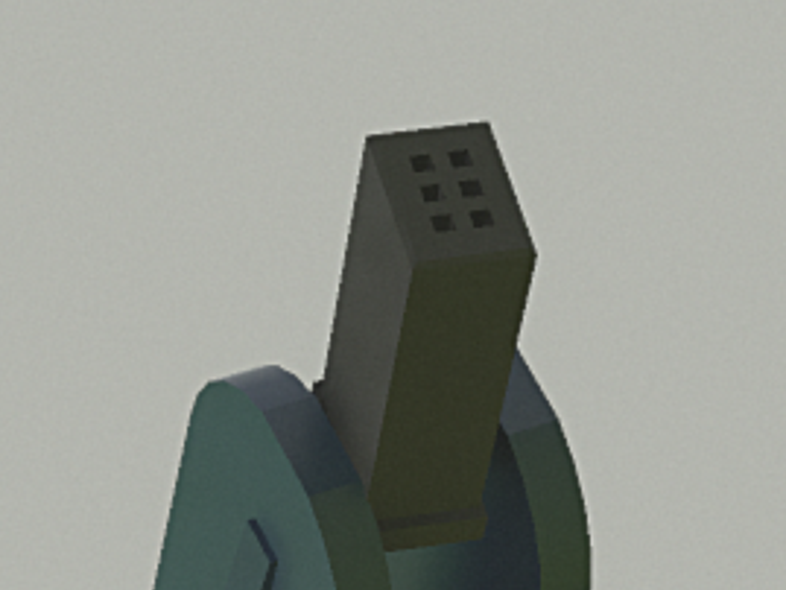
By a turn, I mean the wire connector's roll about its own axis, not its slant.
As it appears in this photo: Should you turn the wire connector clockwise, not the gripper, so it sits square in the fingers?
No
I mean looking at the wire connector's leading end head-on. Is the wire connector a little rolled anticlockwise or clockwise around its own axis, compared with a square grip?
Clockwise
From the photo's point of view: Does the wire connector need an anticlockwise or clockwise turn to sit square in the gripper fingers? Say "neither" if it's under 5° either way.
Anticlockwise
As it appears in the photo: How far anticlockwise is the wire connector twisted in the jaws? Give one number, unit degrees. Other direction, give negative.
-11
